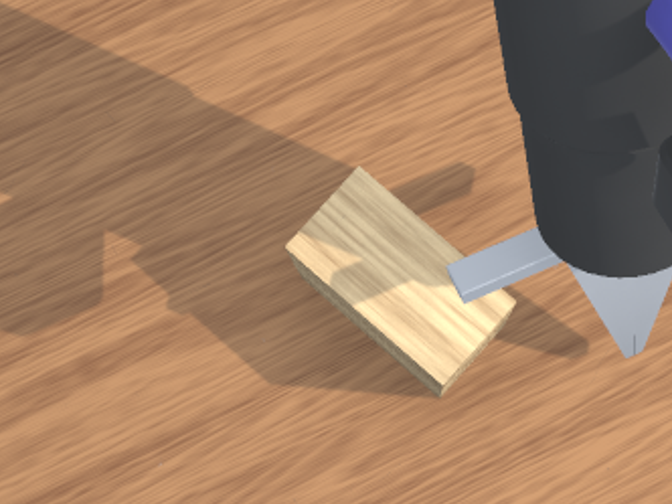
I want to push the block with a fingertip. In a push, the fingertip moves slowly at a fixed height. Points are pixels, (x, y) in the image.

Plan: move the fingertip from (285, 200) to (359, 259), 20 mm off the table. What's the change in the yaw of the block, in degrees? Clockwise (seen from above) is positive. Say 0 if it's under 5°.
0

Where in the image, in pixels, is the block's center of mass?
(401, 288)

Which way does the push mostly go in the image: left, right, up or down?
right
